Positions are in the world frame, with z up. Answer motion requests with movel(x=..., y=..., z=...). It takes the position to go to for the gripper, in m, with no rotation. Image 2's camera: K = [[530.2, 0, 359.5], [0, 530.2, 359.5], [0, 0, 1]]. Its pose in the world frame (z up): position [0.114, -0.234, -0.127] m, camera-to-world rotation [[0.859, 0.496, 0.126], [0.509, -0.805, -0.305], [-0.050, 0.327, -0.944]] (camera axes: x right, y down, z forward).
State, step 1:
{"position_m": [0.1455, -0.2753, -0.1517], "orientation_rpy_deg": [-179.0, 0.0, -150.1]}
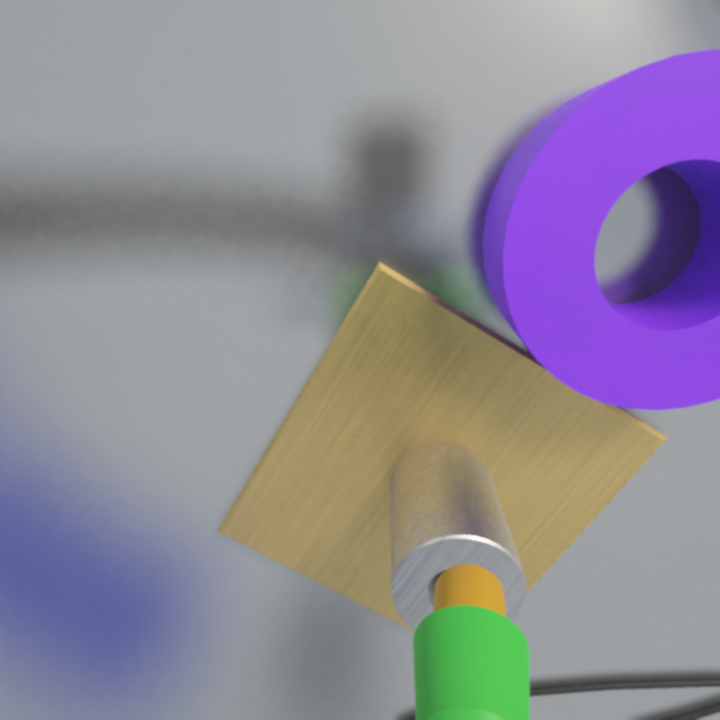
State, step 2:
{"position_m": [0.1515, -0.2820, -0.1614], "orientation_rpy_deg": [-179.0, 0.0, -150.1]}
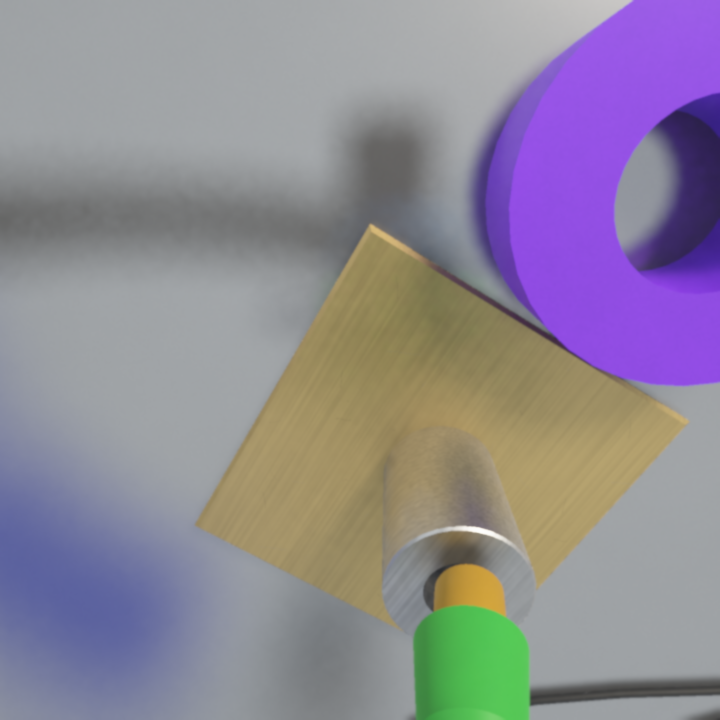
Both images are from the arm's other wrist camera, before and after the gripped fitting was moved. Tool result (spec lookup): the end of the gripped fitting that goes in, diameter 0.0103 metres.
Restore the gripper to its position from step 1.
movel(x=0.1455, y=-0.2753, z=-0.1517)
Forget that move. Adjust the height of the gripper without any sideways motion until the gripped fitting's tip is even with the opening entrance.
movel(x=0.1515, y=-0.2820, z=-0.1644)
